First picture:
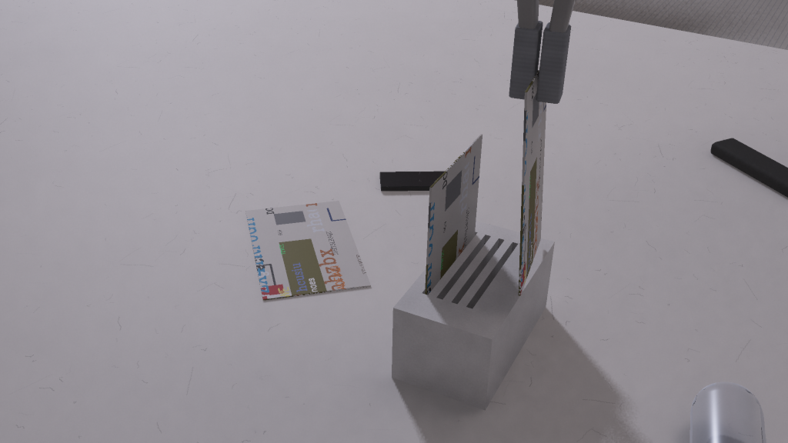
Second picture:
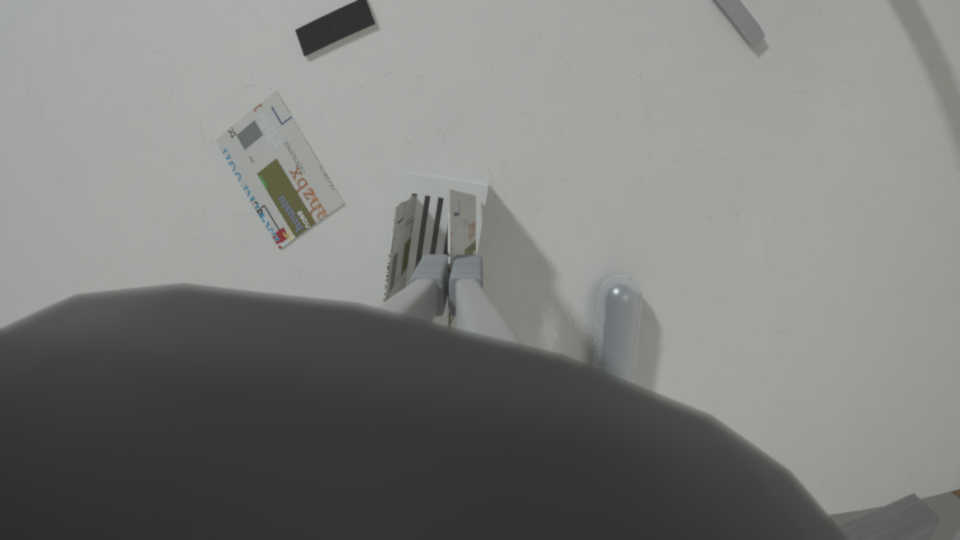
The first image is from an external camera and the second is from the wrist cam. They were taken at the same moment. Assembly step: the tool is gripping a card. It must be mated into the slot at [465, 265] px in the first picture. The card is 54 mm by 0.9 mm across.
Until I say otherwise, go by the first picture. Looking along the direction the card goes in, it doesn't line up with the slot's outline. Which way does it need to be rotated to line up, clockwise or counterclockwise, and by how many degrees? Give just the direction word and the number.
clockwise 9
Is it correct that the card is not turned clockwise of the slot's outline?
Yes
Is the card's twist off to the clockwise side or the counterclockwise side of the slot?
counterclockwise
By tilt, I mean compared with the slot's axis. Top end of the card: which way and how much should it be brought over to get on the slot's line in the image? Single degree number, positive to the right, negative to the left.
4°
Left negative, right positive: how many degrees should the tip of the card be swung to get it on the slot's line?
-4°
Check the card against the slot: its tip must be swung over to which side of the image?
Left
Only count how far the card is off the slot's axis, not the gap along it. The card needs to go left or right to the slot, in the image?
Left
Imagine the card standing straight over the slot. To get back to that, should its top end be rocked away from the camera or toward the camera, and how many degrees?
Toward the camera, 7 degrees.
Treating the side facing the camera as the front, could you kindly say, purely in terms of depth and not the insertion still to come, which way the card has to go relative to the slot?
Toward the back
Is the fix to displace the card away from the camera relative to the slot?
Yes
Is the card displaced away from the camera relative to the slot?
No
